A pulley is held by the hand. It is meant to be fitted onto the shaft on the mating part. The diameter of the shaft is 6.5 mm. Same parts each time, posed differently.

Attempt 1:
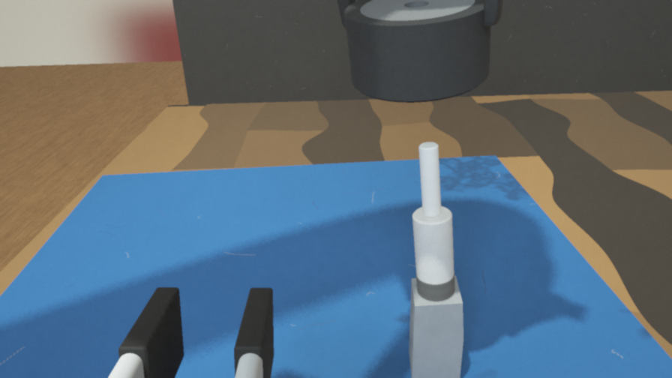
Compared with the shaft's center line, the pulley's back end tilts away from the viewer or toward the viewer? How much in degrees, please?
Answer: Toward, 7 degrees

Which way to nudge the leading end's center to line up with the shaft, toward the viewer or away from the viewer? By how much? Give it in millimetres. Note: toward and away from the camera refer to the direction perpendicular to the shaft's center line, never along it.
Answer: Away, 3.9 mm

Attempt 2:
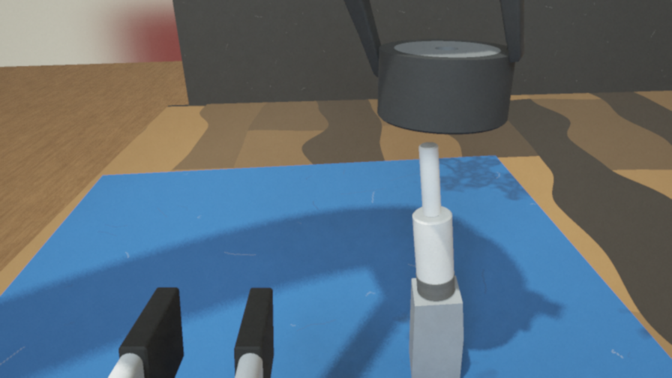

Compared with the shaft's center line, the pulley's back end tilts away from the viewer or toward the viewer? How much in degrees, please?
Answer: Away, 3 degrees

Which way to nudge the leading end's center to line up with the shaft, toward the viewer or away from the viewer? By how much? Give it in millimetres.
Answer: Toward, 1.1 mm

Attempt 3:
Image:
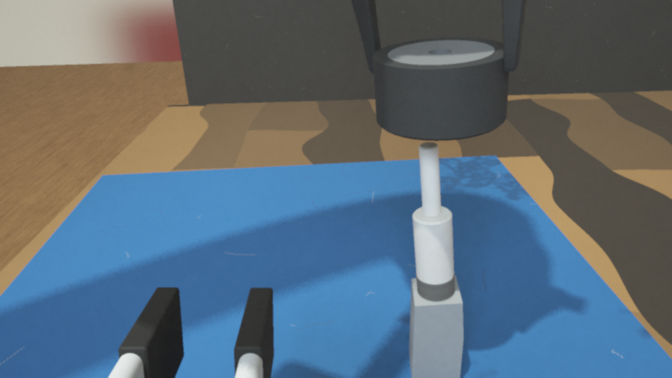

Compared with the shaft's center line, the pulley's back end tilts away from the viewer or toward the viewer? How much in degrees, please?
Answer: Toward, 1 degree

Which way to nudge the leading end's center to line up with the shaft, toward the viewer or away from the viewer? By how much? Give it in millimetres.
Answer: Toward, 1.6 mm

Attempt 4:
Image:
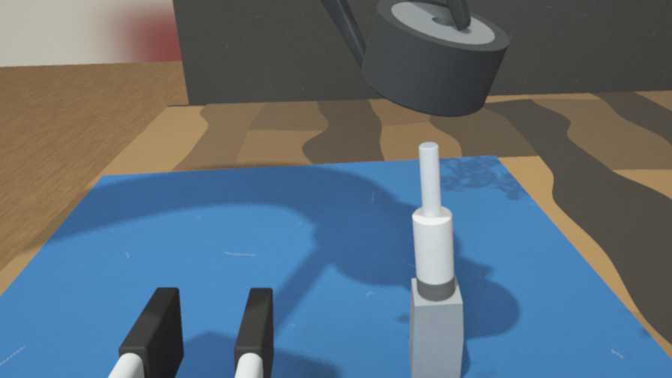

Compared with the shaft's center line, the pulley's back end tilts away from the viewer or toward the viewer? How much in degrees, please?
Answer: Toward, 9 degrees

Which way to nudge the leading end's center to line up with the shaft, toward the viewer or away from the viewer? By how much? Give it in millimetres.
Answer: Toward, 5.8 mm

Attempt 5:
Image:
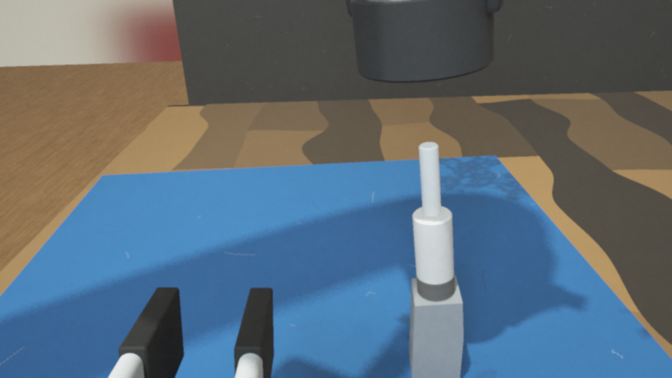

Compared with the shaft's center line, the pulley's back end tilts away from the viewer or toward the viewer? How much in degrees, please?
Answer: 0 degrees

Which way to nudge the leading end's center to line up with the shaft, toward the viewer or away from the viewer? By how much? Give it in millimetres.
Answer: 0.0 mm

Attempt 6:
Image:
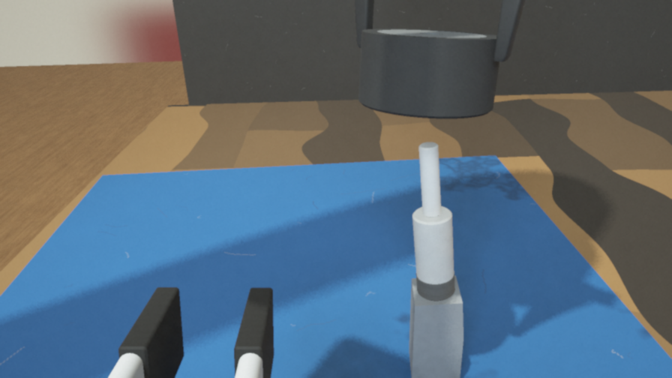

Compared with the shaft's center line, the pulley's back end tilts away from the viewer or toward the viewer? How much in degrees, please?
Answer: Away, 7 degrees

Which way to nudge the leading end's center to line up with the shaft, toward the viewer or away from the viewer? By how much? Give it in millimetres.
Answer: Away, 4.4 mm

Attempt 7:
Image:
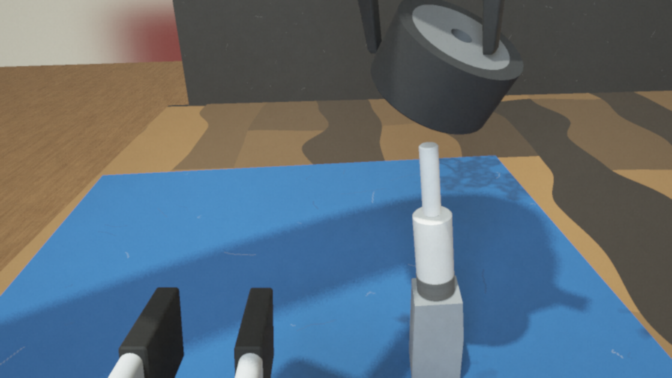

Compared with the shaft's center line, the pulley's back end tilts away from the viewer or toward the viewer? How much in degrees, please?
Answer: Toward, 17 degrees

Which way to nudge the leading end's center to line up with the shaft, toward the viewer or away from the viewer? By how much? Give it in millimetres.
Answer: Toward, 3.7 mm

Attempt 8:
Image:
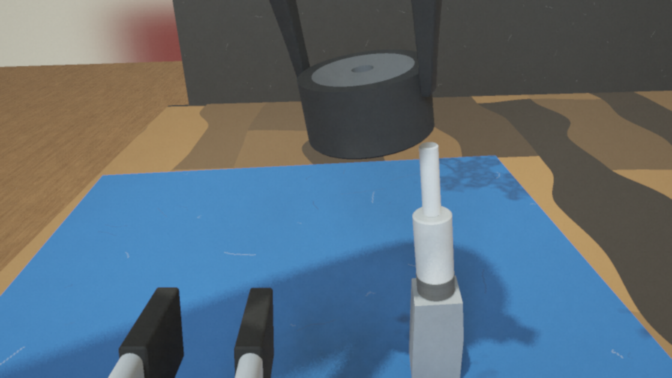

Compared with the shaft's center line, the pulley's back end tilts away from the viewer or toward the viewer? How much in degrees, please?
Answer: Toward, 3 degrees
